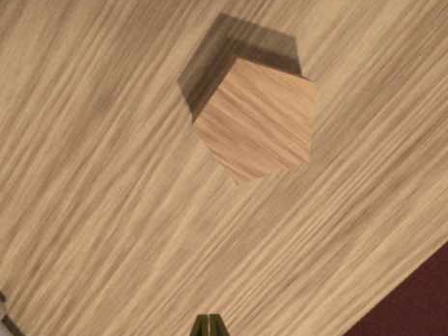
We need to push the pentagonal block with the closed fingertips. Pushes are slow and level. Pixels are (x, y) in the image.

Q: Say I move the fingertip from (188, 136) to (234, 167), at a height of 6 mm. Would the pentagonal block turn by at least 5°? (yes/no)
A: yes
